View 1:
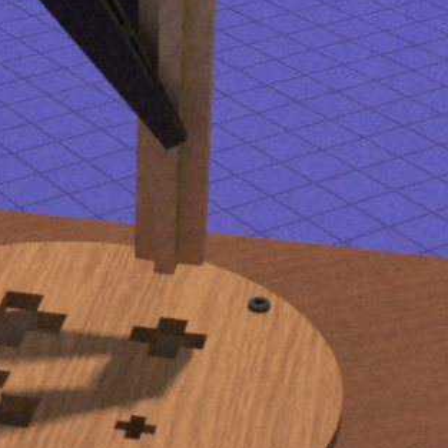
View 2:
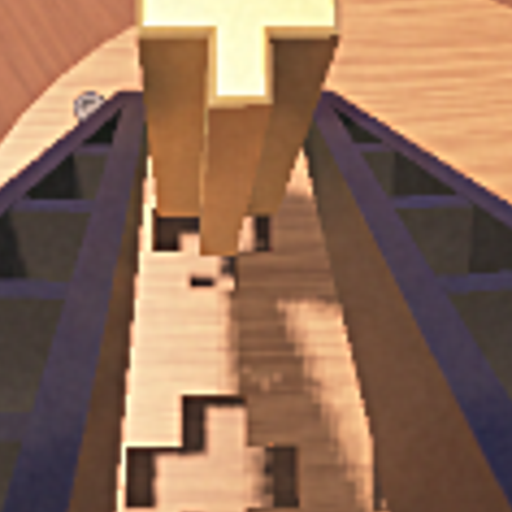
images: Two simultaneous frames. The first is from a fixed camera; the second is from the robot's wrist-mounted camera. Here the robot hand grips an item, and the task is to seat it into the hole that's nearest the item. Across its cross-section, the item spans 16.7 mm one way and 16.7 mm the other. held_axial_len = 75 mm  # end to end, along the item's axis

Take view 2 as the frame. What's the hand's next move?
It's lined up and straight, so slide it straight in.
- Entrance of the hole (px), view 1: (167, 337)
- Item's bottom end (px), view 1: (170, 258)
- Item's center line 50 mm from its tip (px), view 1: (175, 68)
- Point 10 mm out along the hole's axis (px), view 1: (168, 303)
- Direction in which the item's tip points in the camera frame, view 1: [0.02, 0.87, 0.49]
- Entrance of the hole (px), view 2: (212, 229)
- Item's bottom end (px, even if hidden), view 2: (217, 200)
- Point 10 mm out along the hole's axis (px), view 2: (213, 217)
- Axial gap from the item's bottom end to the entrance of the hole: 22.7 mm
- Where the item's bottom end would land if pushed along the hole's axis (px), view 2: (213, 229)
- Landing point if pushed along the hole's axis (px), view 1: (167, 338)
